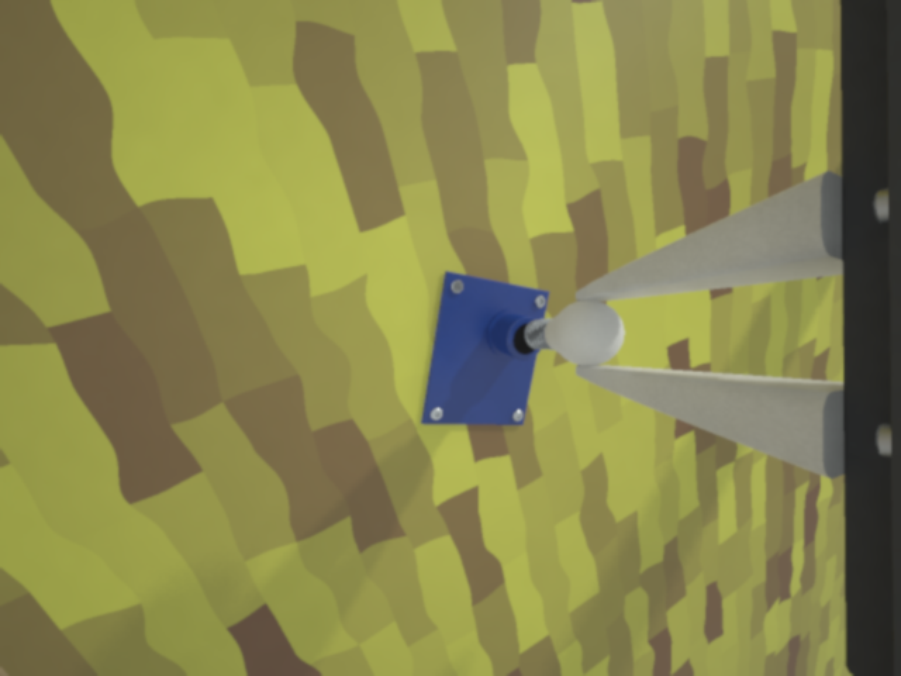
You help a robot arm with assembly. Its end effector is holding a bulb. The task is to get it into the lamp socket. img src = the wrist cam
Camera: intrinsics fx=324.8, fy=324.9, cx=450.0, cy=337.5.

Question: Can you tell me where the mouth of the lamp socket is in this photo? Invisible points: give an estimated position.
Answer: (526,339)
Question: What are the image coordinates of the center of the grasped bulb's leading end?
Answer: (536,334)
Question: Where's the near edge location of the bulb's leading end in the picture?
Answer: (524,331)
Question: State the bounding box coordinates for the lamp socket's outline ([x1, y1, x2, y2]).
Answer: [512, 322, 540, 354]
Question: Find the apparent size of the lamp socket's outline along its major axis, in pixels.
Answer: 32 px
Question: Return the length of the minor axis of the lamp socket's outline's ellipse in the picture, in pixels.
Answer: 27 px
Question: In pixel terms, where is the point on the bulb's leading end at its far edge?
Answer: (547,337)
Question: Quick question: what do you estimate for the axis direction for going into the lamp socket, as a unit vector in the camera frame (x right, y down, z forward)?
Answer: [-0.35, -0.17, 0.92]
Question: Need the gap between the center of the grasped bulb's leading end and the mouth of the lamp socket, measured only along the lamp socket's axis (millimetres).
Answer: 2.6 mm
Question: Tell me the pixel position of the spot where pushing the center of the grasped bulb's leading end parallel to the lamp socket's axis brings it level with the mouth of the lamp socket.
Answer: (532,333)
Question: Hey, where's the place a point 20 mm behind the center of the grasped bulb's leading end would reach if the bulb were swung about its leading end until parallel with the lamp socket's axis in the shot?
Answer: (570,343)
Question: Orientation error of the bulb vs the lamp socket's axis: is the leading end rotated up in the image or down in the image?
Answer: down
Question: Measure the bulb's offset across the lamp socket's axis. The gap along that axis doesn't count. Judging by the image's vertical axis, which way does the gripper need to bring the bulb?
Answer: Down
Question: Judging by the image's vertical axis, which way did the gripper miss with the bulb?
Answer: Up
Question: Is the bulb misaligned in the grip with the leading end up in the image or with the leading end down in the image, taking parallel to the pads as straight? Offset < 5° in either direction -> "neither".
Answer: neither
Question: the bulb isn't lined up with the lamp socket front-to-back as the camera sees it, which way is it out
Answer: back, away from the camera
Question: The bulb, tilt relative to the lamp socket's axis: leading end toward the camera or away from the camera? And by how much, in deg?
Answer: toward, 1°
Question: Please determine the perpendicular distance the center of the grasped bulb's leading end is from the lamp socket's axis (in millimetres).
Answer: 3.4 mm
